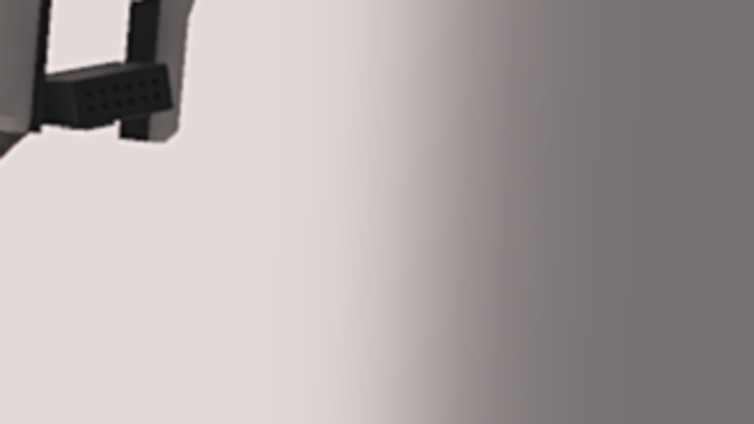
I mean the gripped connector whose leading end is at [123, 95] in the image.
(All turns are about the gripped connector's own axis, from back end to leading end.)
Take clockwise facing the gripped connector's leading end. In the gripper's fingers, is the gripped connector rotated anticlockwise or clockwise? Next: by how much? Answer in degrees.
14 deg anticlockwise
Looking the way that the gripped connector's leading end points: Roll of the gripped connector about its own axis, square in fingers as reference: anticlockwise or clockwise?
Clockwise
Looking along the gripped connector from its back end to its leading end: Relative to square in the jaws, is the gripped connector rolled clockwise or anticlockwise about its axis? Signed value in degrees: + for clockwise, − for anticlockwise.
+14
